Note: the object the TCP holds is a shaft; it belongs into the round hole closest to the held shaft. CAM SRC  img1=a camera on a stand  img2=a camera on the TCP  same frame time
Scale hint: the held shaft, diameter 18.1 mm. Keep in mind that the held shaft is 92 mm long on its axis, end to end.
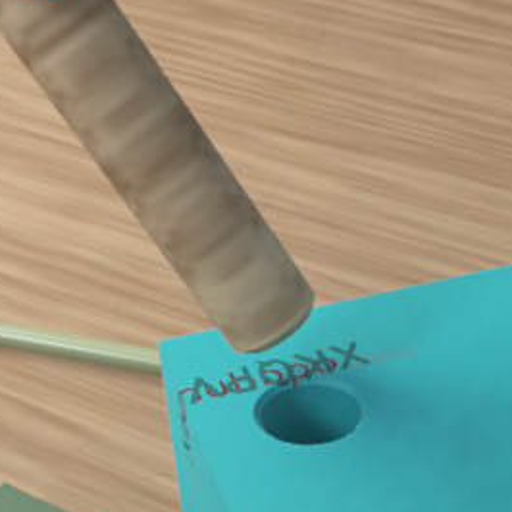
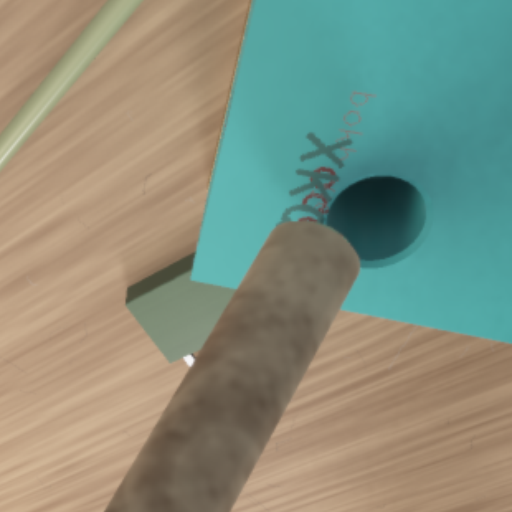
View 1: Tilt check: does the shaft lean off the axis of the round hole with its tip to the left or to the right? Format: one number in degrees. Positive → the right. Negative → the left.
30
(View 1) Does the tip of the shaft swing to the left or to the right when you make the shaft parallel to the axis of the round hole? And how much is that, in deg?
left, 30°
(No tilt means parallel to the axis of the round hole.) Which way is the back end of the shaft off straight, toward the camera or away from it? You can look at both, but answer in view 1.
Away from the camera, by 11°.
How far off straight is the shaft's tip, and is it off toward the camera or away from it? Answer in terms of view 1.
11°, toward the camera
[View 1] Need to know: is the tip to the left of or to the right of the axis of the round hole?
left
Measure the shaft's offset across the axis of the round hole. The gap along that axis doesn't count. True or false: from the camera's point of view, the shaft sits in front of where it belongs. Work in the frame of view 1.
False
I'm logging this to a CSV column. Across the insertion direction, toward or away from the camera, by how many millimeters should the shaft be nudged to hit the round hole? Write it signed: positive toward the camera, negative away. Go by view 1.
10
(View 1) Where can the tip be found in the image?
(279, 329)
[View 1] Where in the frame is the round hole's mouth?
(310, 409)
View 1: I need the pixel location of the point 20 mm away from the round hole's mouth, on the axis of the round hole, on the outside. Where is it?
(305, 314)
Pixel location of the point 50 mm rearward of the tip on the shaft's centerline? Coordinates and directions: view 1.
(113, 95)
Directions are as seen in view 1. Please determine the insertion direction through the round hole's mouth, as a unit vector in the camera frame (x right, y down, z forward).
[0.06, 0.80, 0.59]
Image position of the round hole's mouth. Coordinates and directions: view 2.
(375, 222)
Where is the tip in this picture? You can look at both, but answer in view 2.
(317, 247)
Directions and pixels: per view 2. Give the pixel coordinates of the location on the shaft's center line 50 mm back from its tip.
(194, 463)
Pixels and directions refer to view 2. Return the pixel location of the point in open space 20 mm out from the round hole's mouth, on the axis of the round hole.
(383, 275)
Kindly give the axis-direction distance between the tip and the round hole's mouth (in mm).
11 mm
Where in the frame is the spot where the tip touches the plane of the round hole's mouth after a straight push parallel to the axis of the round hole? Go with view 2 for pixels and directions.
(316, 220)
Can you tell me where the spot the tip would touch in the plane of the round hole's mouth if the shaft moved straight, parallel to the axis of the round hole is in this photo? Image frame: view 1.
(282, 378)
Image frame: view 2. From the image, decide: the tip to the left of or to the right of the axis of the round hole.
left
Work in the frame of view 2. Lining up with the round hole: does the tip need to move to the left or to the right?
right
